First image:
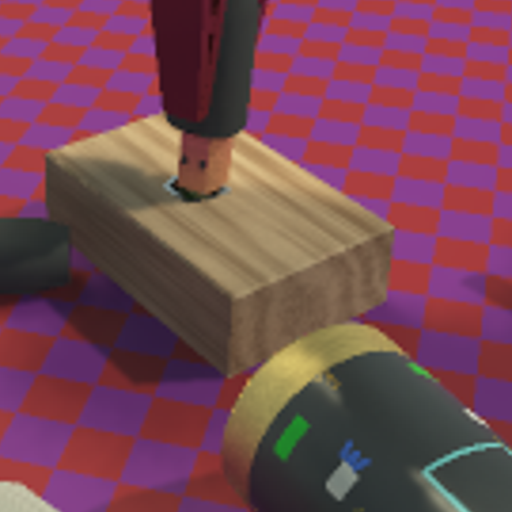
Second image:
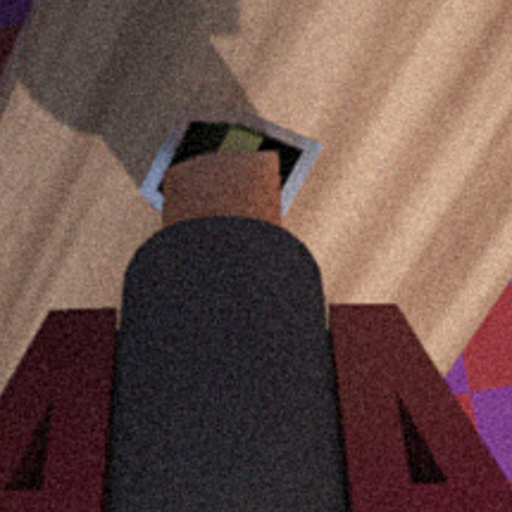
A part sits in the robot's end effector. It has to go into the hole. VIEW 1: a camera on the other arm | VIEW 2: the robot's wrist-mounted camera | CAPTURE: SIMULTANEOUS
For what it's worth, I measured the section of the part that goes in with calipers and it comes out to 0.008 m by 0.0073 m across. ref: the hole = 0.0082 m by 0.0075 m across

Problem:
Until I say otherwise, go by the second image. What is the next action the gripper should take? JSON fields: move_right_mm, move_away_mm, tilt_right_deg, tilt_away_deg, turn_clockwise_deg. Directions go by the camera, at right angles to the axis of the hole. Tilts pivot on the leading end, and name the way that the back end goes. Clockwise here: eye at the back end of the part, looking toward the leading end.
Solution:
{"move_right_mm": 0.1, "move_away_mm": -1.2, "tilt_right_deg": -4, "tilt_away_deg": -1, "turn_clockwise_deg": 25}
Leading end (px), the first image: (200, 182)
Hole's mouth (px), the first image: (194, 186)
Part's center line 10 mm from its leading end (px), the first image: (204, 132)
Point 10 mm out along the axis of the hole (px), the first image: (196, 138)
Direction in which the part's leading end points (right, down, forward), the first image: [-0.06, 0.87, 0.50]
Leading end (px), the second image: (221, 203)
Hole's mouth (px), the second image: (225, 177)
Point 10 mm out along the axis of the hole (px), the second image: (217, 258)
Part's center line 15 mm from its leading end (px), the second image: (223, 340)
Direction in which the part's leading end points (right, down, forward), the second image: [0.00, -0.57, 0.82]
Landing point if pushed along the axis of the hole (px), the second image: (222, 192)
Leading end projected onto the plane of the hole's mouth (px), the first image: (199, 189)
